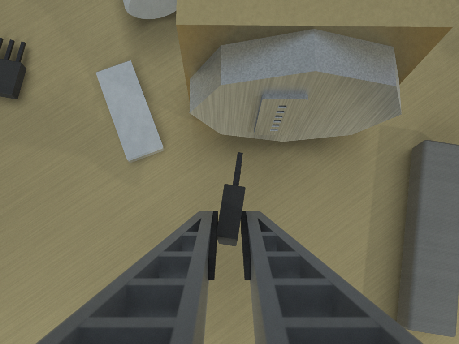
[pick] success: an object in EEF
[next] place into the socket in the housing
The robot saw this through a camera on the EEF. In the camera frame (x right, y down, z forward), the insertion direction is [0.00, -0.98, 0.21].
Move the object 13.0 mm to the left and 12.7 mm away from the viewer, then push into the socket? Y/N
No. That move goes the wrong way. Swing the object's back end 8.8° to the right, pivoting on its leading end. Shift the object 13.0 mm to the right and 12.7 mm away from the viewer. Then slide it straight in.
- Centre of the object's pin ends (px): (239, 162)
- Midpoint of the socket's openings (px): (278, 119)
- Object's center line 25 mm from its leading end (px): (227, 241)
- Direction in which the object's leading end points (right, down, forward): [0.15, -0.97, 0.20]
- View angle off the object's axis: 77.1°
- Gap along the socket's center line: 18.3 mm
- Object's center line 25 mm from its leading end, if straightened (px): (239, 242)
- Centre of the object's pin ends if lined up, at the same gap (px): (279, 170)
